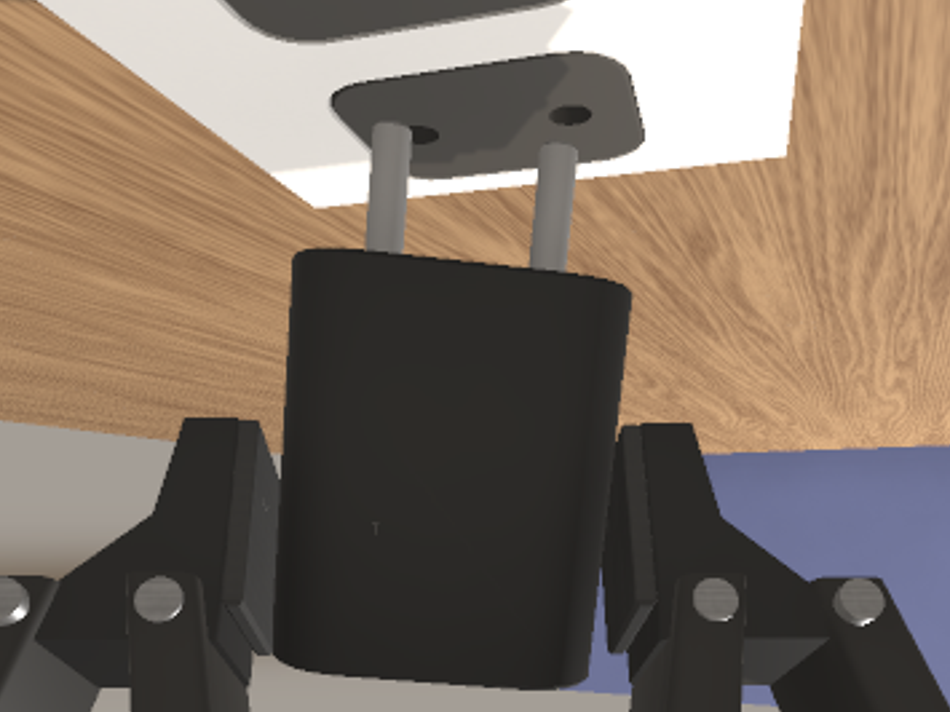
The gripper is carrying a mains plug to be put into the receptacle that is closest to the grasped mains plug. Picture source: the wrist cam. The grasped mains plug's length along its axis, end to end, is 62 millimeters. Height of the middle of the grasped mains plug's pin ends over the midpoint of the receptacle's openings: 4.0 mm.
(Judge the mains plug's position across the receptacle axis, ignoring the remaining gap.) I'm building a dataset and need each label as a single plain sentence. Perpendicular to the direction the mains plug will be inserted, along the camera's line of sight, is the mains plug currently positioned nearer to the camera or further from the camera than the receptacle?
It is positioned nearer to the camera.
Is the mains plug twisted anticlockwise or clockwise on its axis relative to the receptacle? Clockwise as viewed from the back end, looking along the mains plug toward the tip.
clockwise
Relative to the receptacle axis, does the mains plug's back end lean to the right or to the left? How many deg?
6 degrees left
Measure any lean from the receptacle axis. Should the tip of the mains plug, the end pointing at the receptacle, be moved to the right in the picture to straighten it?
No
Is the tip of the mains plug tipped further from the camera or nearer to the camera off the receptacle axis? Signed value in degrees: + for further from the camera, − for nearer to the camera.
-6
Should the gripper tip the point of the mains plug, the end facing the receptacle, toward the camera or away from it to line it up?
Away from it
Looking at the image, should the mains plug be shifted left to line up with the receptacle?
No
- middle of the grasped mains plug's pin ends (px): (476, 135)
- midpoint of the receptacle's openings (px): (492, 125)
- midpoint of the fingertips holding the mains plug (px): (442, 460)
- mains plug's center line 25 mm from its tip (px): (457, 361)
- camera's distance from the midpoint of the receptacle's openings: 12.0 cm
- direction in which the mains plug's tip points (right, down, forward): [0.10, -0.98, -0.17]
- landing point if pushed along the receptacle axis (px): (476, 98)
